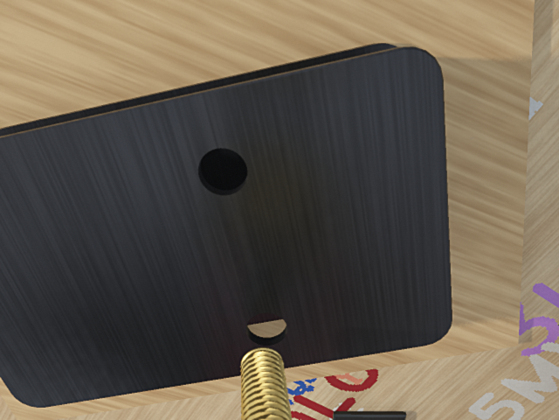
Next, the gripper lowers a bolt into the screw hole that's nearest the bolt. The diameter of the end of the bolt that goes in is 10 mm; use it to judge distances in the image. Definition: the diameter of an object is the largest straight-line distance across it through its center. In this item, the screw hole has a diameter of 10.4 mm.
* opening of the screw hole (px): (266, 329)
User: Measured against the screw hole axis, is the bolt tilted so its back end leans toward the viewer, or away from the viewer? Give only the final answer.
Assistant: toward
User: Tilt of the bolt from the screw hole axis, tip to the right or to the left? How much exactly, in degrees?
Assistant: 4 degrees left
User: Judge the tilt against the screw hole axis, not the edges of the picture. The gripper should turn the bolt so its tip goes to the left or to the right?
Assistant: So the tip goes to the right.
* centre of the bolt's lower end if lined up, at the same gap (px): (265, 359)
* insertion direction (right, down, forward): [0.00, -0.42, 0.91]
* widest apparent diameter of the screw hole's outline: 41 px
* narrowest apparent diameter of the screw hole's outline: 33 px
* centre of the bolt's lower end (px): (262, 363)
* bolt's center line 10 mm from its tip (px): (264, 397)
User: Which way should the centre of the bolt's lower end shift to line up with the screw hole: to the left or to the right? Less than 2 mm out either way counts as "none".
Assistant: none
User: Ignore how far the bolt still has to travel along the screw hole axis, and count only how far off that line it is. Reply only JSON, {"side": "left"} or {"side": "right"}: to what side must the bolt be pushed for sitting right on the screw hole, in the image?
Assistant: {"side": "right"}
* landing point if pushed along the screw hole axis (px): (263, 334)
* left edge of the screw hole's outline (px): (245, 329)
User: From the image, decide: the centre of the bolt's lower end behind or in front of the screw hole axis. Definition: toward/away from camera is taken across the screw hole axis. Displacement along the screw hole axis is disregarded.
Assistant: behind
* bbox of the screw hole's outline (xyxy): [246, 312, 287, 345]
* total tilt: 6 degrees
